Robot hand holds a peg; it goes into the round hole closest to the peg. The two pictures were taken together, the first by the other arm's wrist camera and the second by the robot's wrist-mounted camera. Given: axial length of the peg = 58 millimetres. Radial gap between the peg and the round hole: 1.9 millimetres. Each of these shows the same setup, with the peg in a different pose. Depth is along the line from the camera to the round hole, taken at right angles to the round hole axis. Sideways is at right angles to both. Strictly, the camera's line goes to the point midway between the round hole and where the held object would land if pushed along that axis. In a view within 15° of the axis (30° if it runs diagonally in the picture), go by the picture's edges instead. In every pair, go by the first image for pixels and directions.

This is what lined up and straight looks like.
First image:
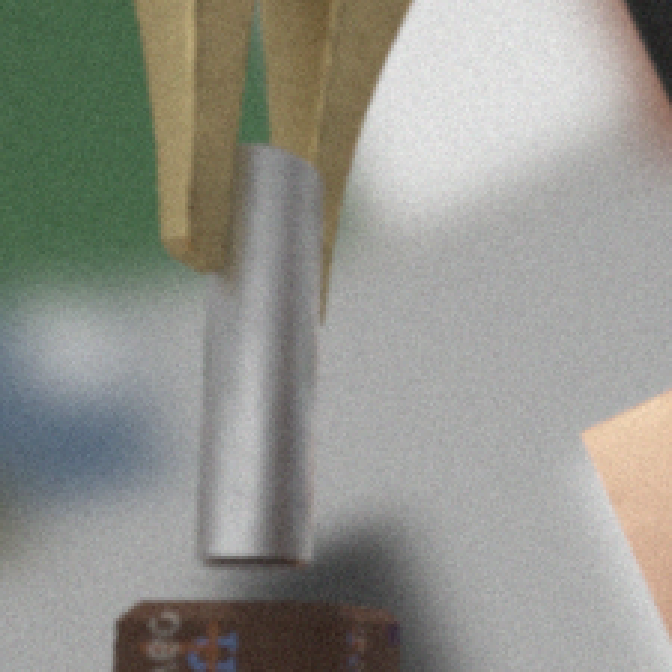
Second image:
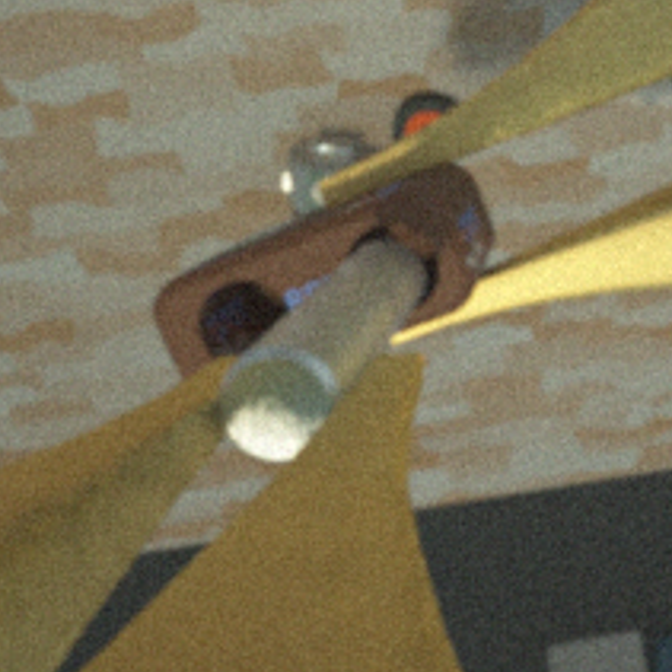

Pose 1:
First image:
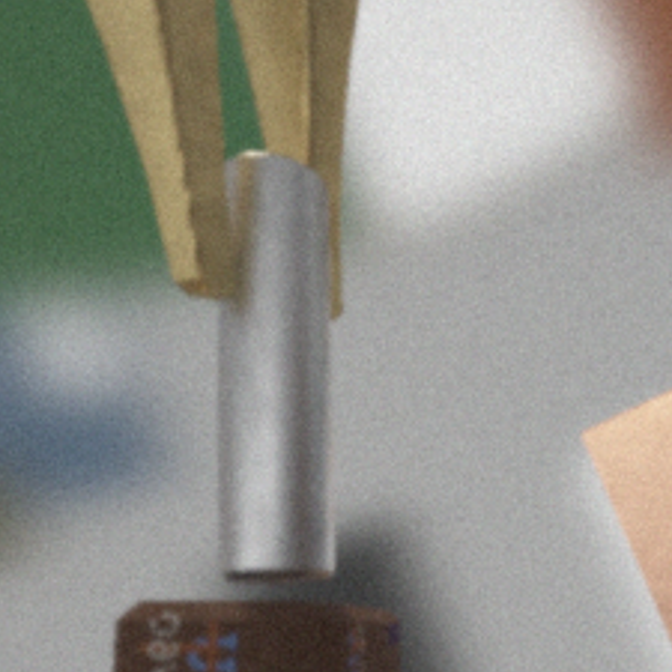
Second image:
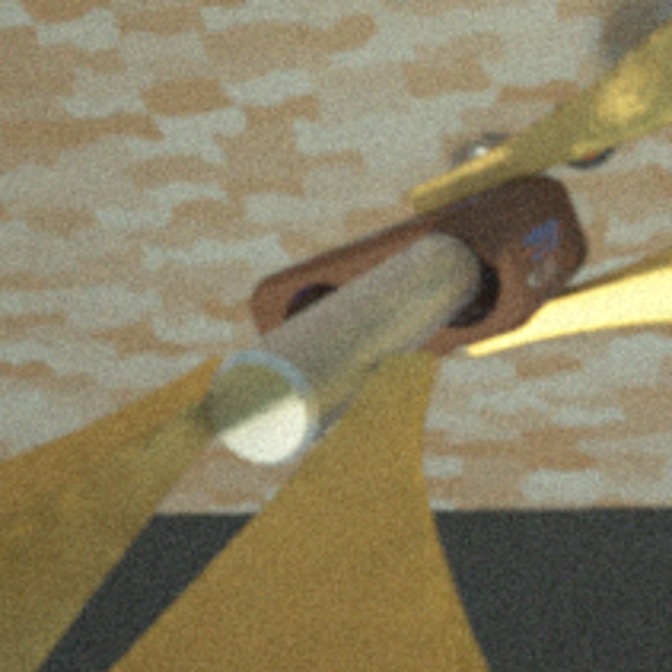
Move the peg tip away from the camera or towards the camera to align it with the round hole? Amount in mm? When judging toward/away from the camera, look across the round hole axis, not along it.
1 mm away
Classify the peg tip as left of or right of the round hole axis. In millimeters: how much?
3 mm right
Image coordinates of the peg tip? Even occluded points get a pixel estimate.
(278, 580)
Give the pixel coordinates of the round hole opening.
(252, 603)
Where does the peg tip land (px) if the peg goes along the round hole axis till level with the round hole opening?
(277, 603)

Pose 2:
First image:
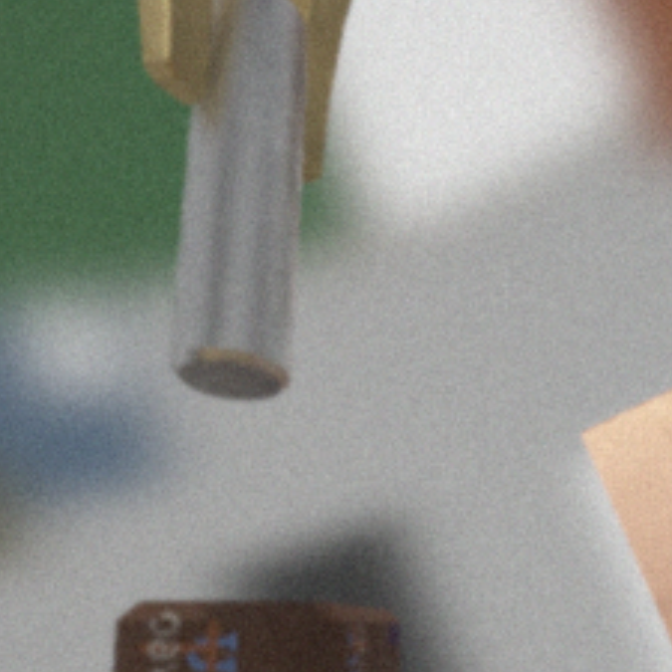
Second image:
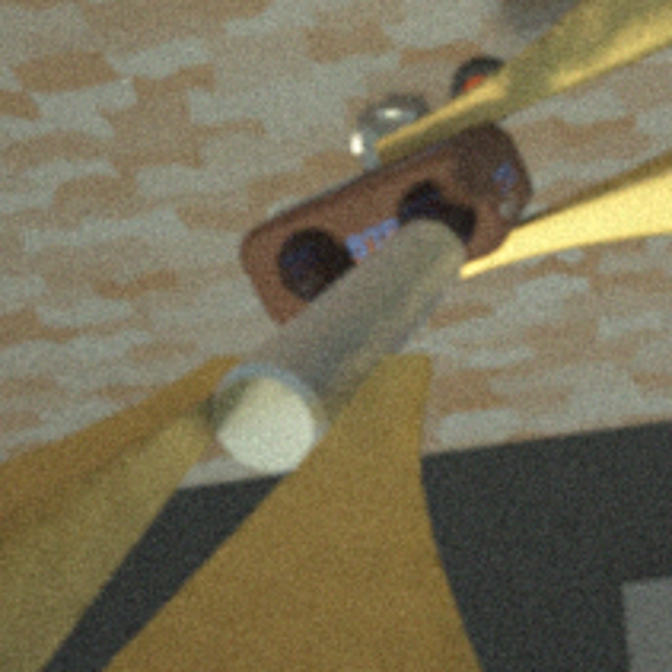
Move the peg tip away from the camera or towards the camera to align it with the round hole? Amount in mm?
5 mm away
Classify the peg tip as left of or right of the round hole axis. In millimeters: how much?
4 mm left
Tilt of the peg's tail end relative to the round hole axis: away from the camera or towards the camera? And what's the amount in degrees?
6° away
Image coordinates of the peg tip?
(231, 381)
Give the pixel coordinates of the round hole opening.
(252, 603)
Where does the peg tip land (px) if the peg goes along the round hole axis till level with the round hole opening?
(221, 602)

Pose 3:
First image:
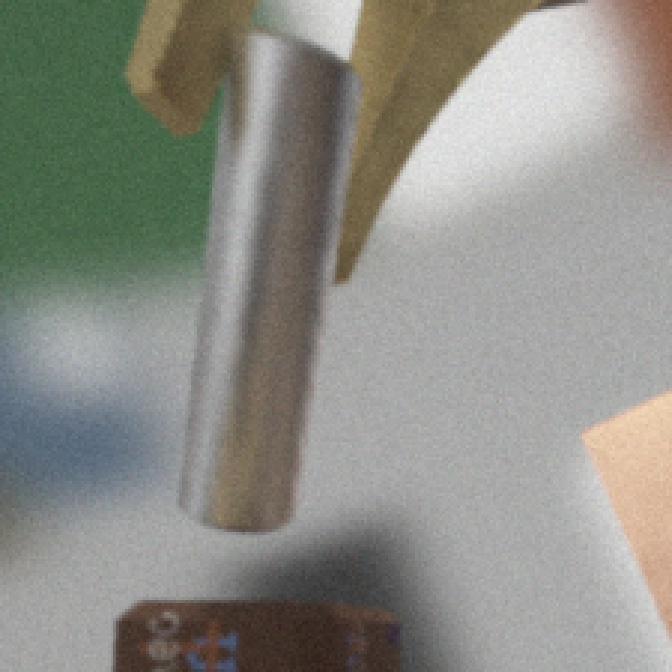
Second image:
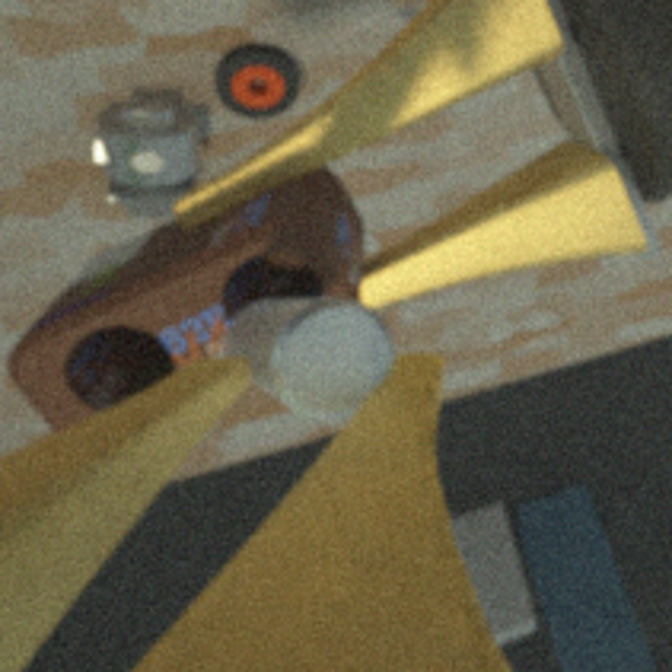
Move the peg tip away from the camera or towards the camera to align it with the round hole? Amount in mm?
2 mm towards
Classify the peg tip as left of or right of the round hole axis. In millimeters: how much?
3 mm left
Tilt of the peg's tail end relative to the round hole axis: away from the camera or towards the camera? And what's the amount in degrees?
27° towards
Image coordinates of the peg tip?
(236, 516)
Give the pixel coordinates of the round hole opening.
(252, 603)
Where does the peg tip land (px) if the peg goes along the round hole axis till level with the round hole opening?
(233, 604)

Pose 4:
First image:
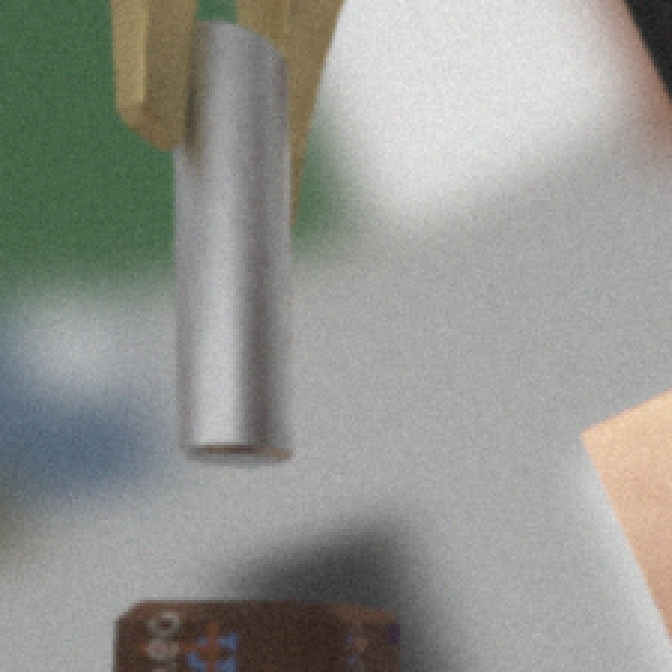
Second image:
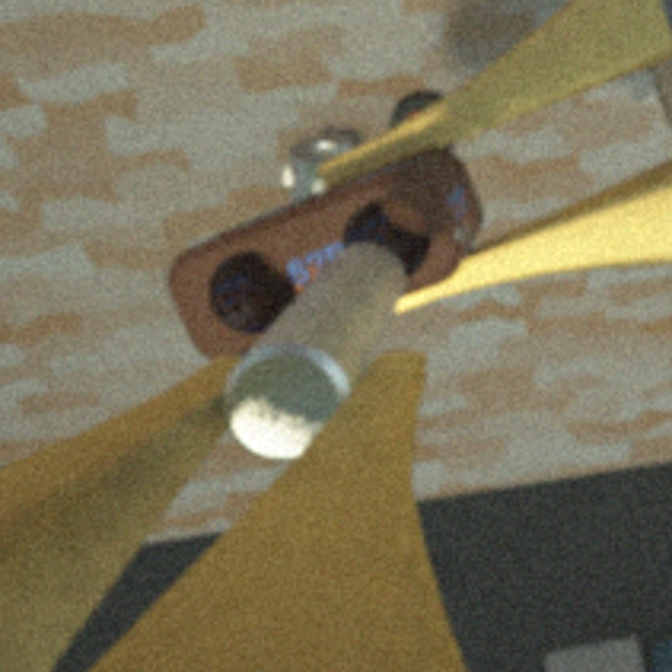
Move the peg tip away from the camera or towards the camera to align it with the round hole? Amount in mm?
1 mm towards
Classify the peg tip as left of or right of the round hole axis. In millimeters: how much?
3 mm left
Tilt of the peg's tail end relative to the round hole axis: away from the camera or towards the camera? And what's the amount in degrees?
4° towards
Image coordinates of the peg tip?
(237, 460)
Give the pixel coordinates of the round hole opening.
(252, 603)
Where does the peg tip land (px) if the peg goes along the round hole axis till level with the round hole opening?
(231, 603)

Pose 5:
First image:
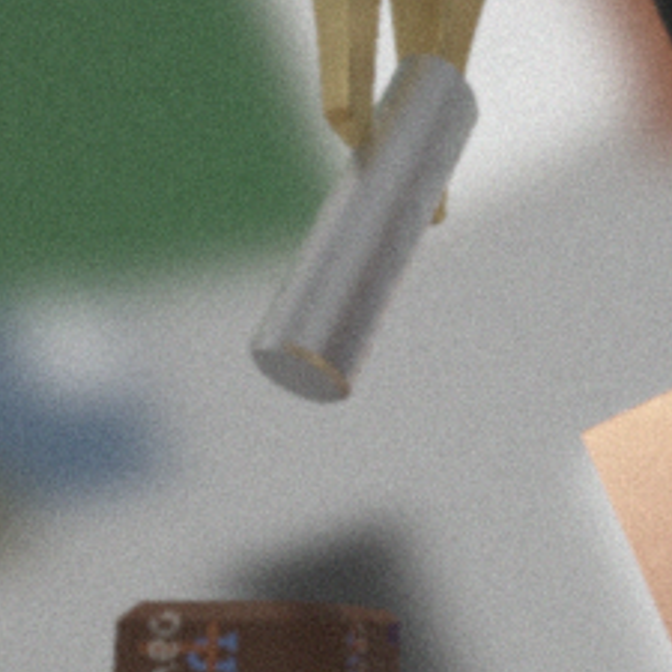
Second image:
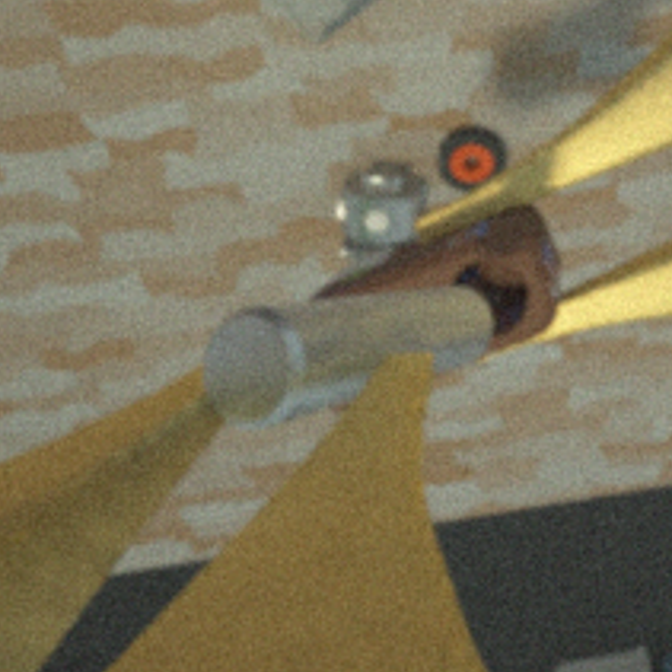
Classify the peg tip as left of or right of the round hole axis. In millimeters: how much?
5 mm right
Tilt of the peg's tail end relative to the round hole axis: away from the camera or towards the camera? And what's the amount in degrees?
7° away
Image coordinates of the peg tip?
(297, 377)
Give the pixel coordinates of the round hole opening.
(252, 603)
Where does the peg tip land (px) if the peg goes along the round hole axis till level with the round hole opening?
(289, 604)
